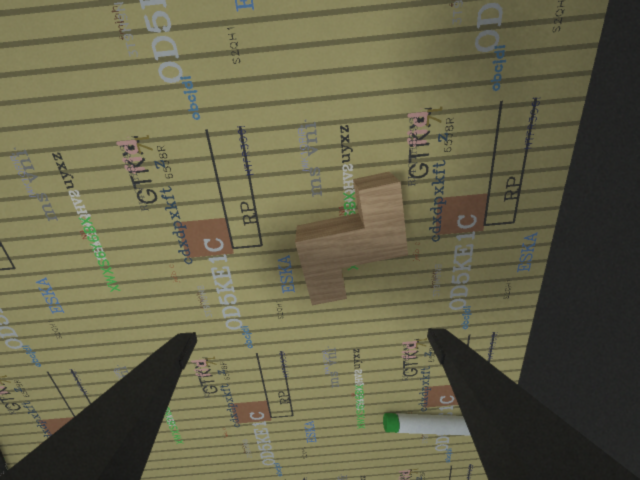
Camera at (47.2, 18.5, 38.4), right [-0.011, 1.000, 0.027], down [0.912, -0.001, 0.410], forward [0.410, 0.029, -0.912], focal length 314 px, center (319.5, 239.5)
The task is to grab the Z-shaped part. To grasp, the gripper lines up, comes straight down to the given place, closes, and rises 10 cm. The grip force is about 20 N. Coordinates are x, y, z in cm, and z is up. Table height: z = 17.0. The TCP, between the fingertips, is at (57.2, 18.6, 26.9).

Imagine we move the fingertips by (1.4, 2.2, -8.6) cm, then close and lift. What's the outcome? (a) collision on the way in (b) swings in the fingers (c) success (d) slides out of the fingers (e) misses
c

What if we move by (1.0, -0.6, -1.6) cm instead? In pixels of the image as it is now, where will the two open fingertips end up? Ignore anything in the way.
(197, 329) and (402, 325)

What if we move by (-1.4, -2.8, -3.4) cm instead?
(162, 272) and (360, 270)

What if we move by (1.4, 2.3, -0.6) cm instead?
(251, 349) and (464, 345)

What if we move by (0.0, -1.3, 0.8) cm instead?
(161, 348) and (404, 344)

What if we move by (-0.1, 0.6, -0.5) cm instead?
(212, 327) and (437, 323)

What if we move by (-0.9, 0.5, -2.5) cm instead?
(218, 290) and (422, 287)

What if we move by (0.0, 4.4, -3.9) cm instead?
(296, 289) and (479, 286)

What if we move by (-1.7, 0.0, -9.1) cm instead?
(236, 227) and (387, 225)
